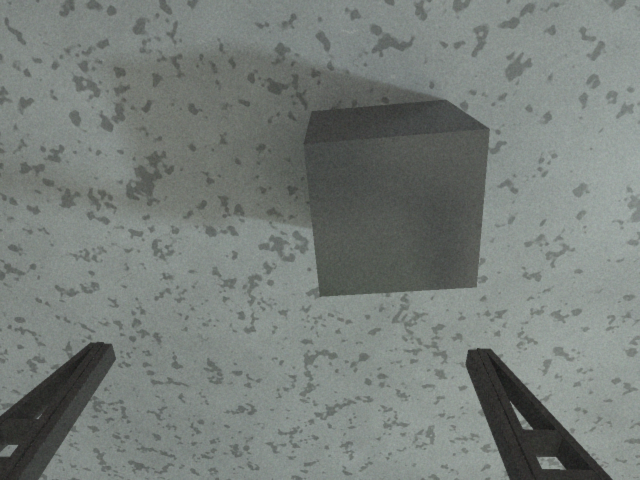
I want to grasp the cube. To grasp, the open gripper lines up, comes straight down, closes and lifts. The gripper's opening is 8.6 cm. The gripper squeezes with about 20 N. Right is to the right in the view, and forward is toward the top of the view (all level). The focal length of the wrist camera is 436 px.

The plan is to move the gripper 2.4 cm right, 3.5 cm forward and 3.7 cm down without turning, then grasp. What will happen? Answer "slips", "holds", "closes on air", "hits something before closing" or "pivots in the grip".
holds

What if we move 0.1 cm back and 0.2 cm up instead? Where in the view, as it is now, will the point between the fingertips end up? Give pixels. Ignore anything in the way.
(288, 362)

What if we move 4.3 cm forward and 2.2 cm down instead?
(291, 156)

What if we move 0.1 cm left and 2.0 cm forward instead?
(280, 282)

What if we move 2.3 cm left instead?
(196, 351)
